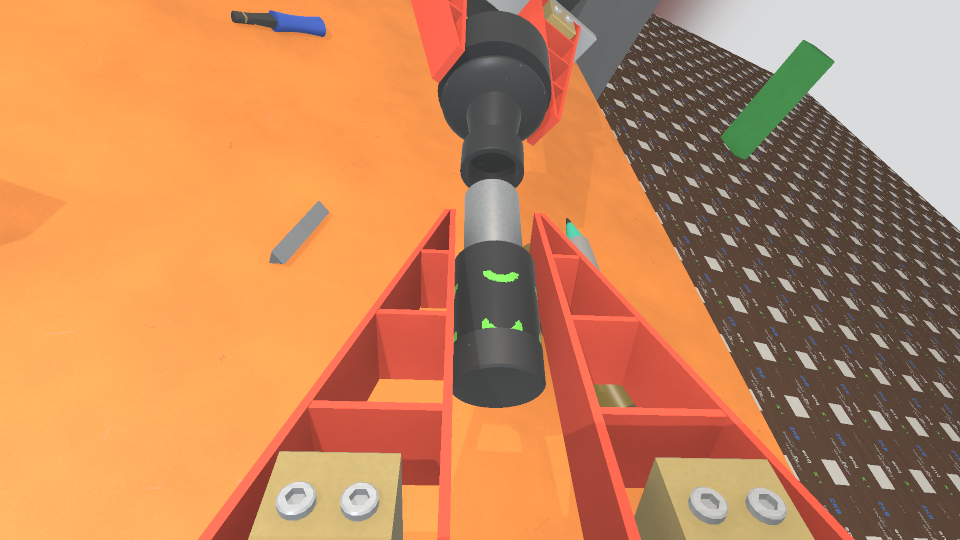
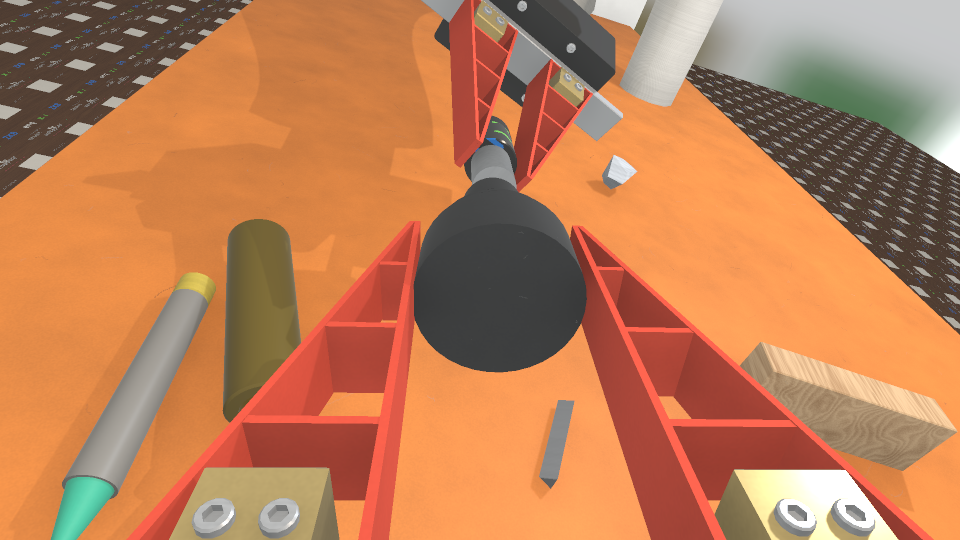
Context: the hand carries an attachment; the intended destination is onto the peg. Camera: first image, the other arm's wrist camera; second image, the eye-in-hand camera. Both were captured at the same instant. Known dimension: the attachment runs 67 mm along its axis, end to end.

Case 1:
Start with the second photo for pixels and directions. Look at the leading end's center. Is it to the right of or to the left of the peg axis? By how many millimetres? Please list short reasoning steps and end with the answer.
Leading end at [492, 205], peg at [494, 187]
Gap along the axis ≈ 14.5 mm
Pushed straight on, it lands at [489, 190]
Its miss has a component of 4.7 px to the left
Scale that way ≈ 2.59 px/mm
Offset = 4.7 / 2.59 = 1.8 mm
Answer: 1.8 mm left

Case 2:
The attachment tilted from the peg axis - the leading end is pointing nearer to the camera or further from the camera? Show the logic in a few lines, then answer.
If it were straight, the attachment would be seen about 24° from end-on
It's seen about 22° from end-on
Its tail end leans 24 - 22 = 2° nearer to the camera, so its leading end points further from the camera
Answer: Further

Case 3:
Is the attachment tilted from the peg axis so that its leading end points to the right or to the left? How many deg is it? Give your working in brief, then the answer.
Leading end at [492, 205]
50 mm back along its center line: [496, 271]
If it were straight, that would be at [501, 276]
The difference has a component of 3.9 px to the left
At about 3.56 px/mm, that's 3.9 / 3.56 = 1.1 mm
Its tail end leans asin(1.1 / 50) = 1° that way, so its leading end points to the right
Answer: 1° right
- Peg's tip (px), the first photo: [491, 199]
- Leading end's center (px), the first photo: [492, 173]
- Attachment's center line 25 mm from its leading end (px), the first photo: [493, 126]
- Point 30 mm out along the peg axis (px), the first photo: [489, 139]
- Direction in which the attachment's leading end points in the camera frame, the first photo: [-0.03, 0.79, -0.61]
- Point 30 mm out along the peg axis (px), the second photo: [499, 220]
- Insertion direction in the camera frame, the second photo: [-0.03, -0.51, 0.86]
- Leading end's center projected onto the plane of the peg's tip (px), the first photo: [493, 203]

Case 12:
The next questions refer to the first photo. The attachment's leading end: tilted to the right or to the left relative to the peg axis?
Left
